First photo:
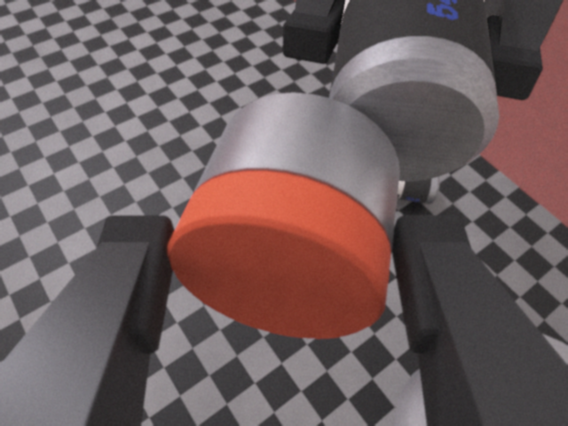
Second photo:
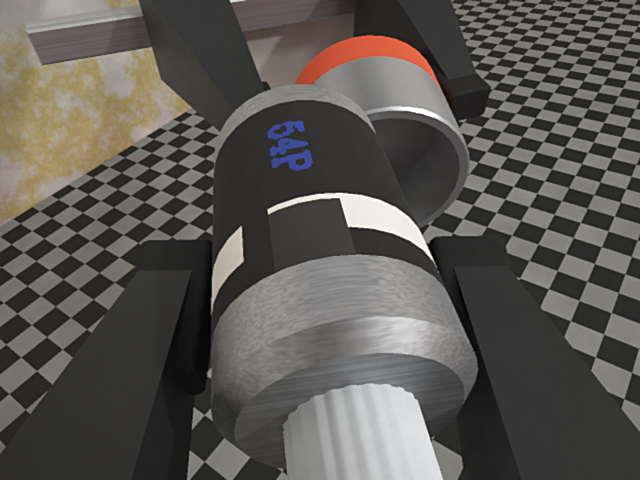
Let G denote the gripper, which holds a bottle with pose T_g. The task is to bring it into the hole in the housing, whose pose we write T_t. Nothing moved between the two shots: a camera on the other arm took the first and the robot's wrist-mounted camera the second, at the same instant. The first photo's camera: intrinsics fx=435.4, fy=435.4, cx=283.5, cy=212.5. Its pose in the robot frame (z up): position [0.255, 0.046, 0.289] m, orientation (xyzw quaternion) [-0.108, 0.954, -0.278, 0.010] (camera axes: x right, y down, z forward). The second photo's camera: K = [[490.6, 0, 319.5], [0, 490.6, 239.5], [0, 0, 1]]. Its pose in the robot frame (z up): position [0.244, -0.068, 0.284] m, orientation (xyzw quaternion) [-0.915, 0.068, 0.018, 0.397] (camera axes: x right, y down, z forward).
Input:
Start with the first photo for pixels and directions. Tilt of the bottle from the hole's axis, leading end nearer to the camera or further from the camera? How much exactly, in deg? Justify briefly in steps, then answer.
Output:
Leading end at (407, 137)
30 mm back along its center line: (410, 20)
If it were straight, that would be at (417, 35)
The difference has a component of 13.9 px nearer to the camera
At about 5.17 px/mm, that's 13.9 / 5.17 = 2.7 mm
Its back end leans asin(2.7 / 30) = 5° that way, so its leading end points further from the camera
Answer: Further, 5°

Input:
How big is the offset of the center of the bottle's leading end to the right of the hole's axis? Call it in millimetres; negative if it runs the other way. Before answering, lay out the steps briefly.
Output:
Leading end at (407, 137), hole at (307, 167)
Gap along the axis ≈ 1.3 mm
Pushed straight in, it lands at (406, 143)
Its miss has a component of 92.0 px to the right
Scale that way ≈ 6.32 px/mm
Offset = 92.0 / 6.32 = 14.6 mm
Answer: 14.6

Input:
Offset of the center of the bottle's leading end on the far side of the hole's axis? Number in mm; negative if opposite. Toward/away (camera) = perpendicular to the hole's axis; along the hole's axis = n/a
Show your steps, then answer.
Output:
The first photo: leading end at (407, 137), hole at (307, 167)
The second photo: leading end at (296, 154), hole at (382, 183)
Let g be the gap along the axis, d the offset away from the first photo's camera, and s the offset to the right in the first photo
s ≈ 14.6 mm
In the first photo it looks 8.4 mm out along the axis: 0.72 g - 0.68 d + 0.09 s = 8.4
In the second photo it looks -7.9 mm out along the axis: 0.69 g + 0.7 d - 0.18 s = -7.9
Solving: g = 1.4 mm, d = -8.9 mm
Answer: -8.9

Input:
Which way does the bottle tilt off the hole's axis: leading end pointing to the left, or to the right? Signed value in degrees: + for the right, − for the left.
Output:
4

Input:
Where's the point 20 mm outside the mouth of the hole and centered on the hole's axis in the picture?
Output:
(328, 96)

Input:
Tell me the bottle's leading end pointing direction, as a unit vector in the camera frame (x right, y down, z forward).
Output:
[-0.17, 0.83, -0.54]

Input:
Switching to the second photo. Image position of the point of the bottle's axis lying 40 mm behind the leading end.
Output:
(342, 376)

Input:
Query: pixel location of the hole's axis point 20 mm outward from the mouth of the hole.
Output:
(406, 274)

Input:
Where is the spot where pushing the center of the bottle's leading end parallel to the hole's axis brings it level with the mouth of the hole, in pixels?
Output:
(295, 149)
